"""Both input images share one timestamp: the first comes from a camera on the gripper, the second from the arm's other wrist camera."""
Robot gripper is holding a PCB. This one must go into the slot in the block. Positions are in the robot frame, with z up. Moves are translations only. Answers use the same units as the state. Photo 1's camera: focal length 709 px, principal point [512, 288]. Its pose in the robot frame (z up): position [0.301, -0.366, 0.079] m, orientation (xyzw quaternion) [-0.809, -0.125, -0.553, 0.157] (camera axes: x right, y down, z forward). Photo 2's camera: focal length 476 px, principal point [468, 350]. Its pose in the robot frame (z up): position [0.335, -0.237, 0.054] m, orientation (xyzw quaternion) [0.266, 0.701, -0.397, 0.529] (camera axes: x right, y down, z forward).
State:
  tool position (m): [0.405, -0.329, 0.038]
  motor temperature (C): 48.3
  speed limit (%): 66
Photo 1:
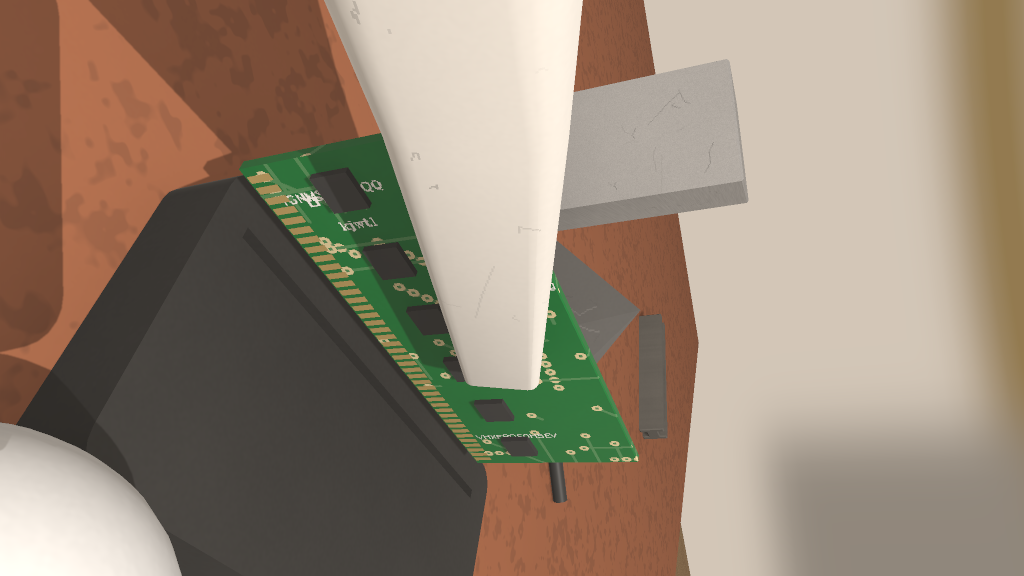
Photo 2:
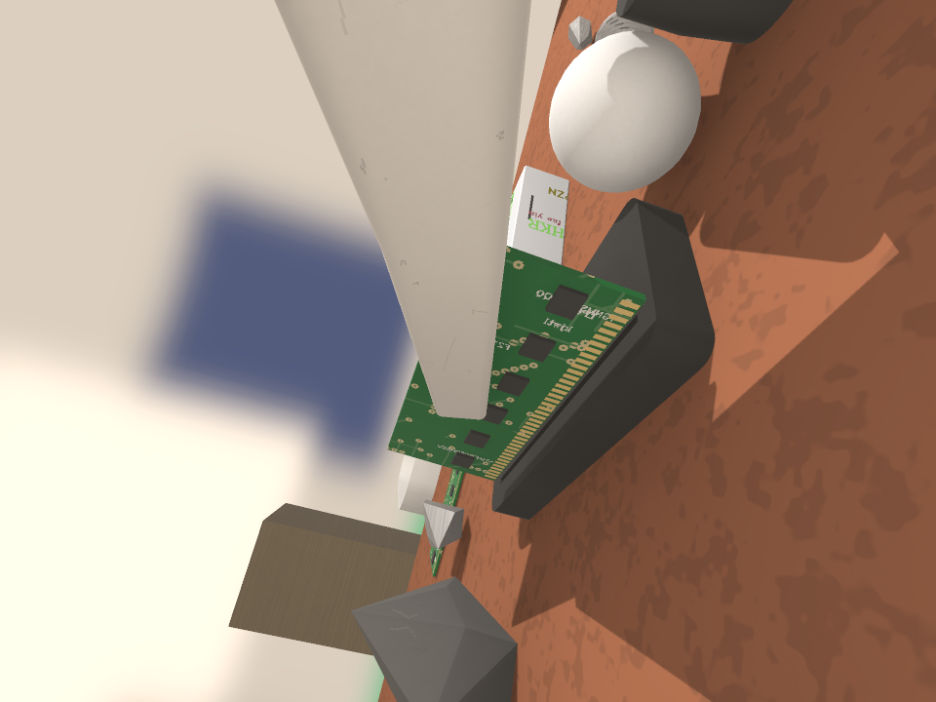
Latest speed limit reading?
66%

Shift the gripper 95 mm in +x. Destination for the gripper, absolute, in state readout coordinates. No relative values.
[0.500, -0.329, 0.038]

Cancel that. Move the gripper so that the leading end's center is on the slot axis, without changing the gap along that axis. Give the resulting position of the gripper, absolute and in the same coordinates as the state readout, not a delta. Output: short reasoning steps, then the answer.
Now at [0.405, -0.329, 0.038]
Move by [0.007, -0.006, 0.000]
x: 0.405 + 0.007 = 0.412
y: -0.329 - 0.006 = -0.335
z: 0.038 + 0.000 = 0.038
Answer: [0.412, -0.335, 0.038]
